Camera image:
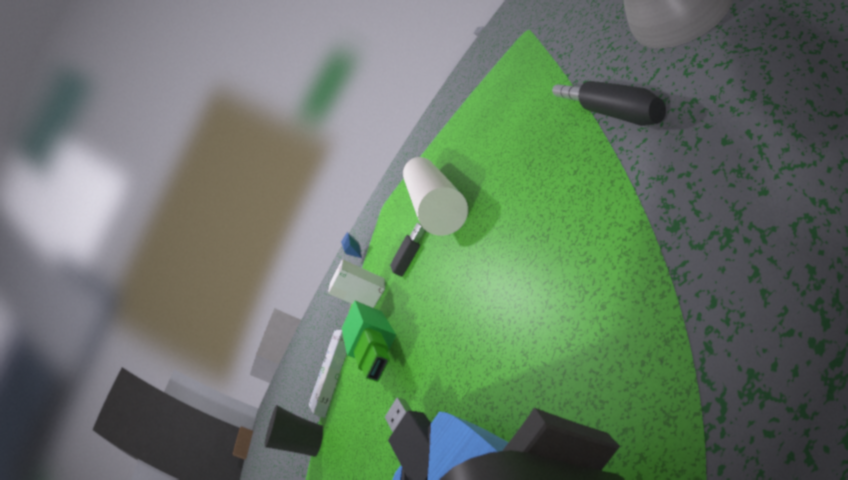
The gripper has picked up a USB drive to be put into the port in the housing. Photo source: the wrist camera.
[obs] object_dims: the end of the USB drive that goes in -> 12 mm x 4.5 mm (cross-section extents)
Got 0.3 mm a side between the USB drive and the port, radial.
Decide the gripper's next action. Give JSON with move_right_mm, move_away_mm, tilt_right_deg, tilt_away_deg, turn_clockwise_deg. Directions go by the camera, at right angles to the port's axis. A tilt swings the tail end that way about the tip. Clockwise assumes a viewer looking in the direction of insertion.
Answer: {"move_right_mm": -0.4, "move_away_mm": -2.6, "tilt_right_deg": -5, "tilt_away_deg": -10, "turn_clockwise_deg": -1}
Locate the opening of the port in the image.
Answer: x=377, y=368
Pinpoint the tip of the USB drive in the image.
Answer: x=394, y=408
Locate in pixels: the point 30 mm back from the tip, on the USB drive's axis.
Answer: x=424, y=457
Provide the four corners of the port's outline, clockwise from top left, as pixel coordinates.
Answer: x=378, y=357, x=386, y=360, x=377, y=379, x=368, y=377
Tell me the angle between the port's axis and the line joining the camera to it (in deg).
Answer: 30.2°
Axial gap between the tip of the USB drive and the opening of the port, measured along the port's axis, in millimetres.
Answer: 33 mm
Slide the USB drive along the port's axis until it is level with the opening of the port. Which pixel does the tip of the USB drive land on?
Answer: x=379, y=372
